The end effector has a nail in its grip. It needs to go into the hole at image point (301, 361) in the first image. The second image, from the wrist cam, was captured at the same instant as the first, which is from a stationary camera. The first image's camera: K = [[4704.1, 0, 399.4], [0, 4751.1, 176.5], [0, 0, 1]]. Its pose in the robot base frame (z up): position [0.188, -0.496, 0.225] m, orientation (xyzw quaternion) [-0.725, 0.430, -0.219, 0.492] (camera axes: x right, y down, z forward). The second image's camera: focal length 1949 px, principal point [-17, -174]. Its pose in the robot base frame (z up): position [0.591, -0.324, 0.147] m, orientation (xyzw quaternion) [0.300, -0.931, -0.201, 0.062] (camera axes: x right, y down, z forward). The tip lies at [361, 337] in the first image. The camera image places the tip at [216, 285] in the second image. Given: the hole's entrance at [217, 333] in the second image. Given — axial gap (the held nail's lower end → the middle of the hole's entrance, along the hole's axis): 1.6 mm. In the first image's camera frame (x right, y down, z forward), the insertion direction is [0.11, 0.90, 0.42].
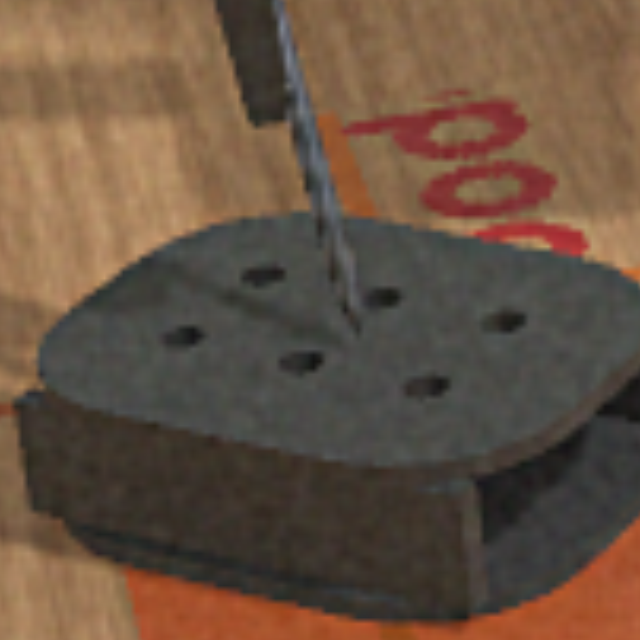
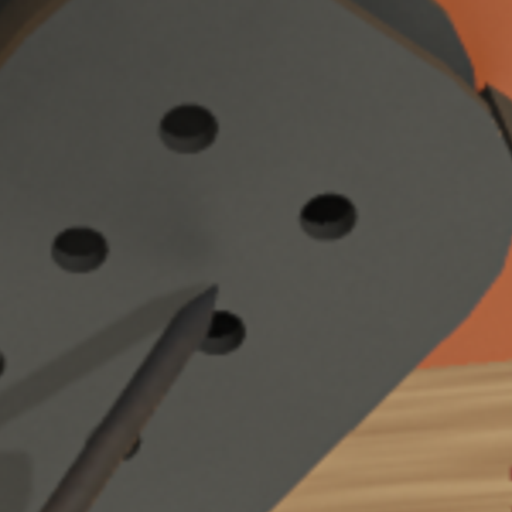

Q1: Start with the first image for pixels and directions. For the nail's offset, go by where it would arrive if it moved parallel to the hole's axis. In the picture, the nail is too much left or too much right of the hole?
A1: Too much right
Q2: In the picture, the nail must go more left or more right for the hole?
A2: More left
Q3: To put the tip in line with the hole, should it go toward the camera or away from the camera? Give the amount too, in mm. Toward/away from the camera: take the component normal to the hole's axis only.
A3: 0 mm
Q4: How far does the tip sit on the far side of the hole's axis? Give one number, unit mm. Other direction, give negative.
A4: 0
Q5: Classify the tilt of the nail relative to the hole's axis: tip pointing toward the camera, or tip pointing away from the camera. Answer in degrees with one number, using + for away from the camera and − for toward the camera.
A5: -32
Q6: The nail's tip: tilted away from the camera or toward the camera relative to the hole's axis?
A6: Toward
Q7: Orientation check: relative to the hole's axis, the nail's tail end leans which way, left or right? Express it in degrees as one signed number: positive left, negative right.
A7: 8
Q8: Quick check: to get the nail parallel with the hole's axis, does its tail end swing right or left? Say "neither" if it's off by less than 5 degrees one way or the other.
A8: Right
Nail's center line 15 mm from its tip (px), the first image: [320, 188]
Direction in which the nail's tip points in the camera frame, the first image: [0.27, 0.96, -0.12]
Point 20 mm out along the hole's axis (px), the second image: [245, 509]
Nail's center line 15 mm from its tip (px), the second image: [129, 414]
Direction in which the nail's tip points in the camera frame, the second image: [0.52, -0.48, 0.70]
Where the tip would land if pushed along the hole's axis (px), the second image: [214, 273]
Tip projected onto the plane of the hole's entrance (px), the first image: [362, 352]
